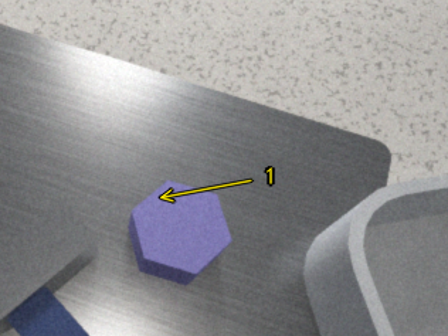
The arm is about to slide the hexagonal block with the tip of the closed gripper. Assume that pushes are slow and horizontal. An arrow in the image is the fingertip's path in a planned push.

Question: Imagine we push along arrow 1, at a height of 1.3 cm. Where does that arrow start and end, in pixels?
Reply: From [251, 180] to [161, 197]

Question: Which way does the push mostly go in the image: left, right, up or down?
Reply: left

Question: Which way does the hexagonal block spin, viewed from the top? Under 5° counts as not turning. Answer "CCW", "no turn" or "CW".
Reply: CCW
